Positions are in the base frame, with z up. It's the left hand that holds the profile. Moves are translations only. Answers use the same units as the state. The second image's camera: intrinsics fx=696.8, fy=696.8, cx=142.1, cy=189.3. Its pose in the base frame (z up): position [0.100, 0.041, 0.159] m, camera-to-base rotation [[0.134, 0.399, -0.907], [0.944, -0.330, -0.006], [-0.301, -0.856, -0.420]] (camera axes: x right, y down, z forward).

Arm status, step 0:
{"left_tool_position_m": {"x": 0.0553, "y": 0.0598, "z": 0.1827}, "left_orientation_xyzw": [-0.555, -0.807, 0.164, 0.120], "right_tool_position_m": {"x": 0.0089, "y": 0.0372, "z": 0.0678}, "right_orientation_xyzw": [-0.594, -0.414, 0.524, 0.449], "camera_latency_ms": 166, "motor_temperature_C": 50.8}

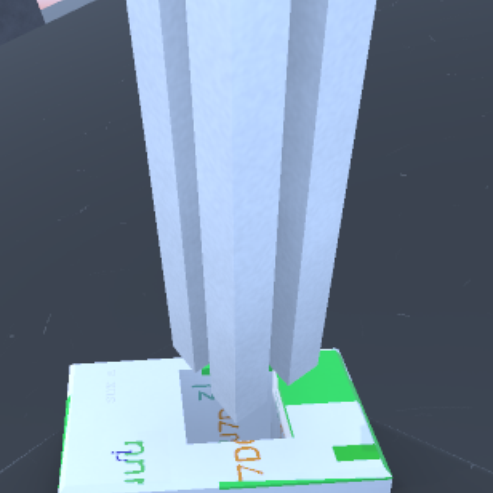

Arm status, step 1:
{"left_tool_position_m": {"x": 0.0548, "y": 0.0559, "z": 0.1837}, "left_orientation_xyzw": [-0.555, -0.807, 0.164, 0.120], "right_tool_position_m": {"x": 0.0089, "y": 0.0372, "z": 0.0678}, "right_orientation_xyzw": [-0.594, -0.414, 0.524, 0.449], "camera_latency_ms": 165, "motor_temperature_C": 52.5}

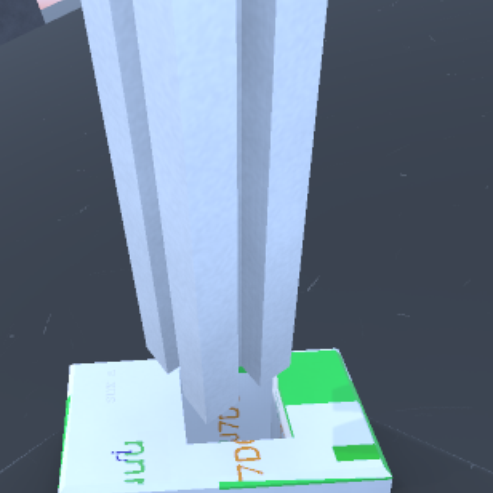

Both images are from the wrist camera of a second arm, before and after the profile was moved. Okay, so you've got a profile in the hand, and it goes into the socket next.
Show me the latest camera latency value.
165 ms

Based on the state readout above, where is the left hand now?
{"x": 0.0548, "y": 0.0559, "z": 0.1837}

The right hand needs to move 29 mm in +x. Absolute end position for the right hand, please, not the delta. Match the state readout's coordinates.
{"x": 0.0379, "y": 0.0372, "z": 0.0678}
